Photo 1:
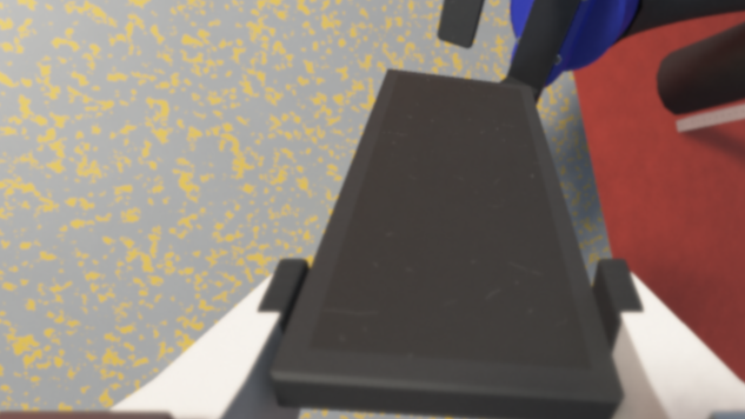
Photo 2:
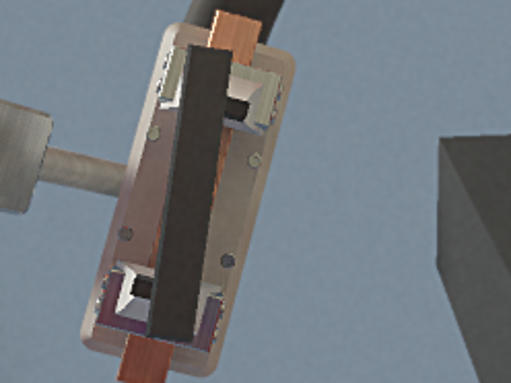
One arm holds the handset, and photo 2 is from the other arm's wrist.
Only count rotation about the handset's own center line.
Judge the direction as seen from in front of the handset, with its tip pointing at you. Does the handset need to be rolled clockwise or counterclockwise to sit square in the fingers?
clockwise
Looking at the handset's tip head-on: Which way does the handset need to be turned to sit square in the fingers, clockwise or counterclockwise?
clockwise
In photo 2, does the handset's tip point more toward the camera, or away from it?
toward
